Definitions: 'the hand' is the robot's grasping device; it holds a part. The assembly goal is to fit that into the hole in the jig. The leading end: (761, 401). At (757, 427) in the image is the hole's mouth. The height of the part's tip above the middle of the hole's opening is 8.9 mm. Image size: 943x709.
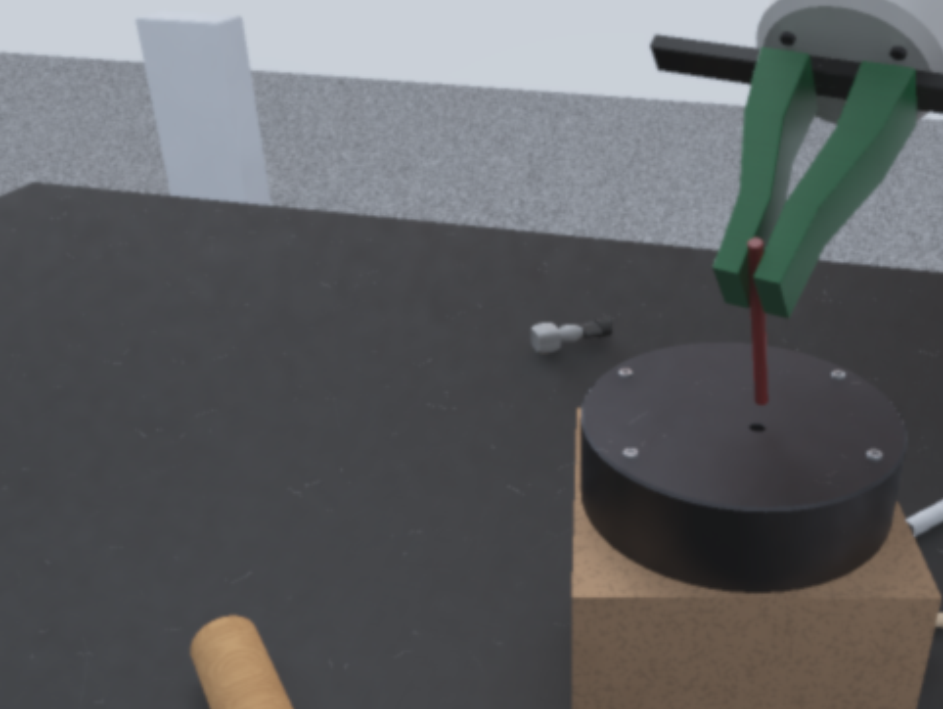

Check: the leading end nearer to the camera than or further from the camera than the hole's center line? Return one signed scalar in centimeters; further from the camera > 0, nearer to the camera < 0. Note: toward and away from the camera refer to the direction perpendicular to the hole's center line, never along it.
0.2

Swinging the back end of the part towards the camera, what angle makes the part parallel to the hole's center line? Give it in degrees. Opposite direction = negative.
-20

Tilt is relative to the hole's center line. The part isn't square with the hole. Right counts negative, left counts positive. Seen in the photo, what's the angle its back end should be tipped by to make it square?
-5°

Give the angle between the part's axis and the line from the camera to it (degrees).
41

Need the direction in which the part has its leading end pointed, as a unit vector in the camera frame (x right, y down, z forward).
[0.13, 0.67, 0.73]

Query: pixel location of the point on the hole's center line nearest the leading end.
(760, 403)

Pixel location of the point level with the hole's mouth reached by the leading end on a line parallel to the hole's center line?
(759, 424)

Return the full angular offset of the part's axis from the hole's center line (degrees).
20
